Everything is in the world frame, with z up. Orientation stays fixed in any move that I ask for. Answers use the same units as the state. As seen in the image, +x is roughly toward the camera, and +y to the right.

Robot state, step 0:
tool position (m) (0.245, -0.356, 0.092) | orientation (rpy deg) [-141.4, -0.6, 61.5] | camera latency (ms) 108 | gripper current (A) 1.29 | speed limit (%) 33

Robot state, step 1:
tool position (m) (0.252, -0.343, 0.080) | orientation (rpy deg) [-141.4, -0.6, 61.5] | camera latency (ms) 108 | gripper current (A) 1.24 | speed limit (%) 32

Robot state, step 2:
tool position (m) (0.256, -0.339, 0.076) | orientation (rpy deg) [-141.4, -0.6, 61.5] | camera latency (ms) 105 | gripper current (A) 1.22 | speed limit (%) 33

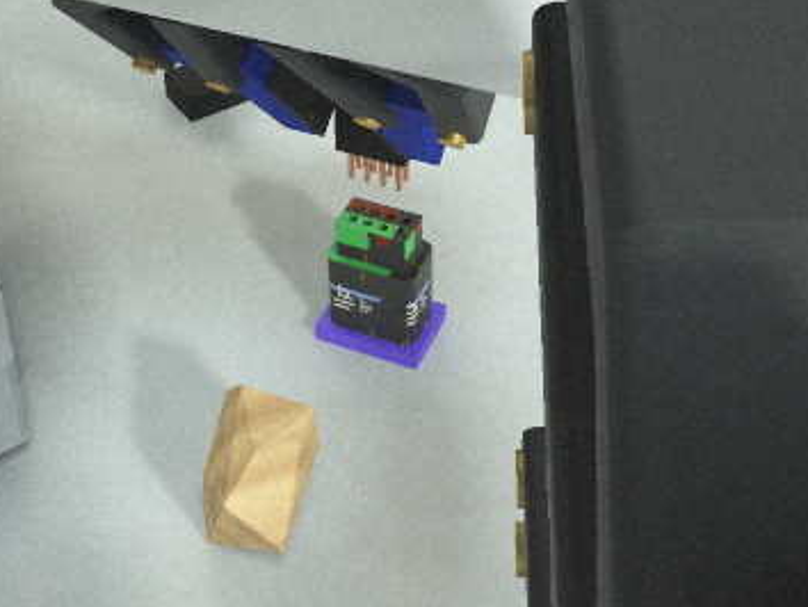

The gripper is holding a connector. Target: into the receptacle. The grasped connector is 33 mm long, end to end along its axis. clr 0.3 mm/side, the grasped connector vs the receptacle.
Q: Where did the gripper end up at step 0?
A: (0.245, -0.356, 0.092)
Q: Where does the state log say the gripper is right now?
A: (0.256, -0.339, 0.076)
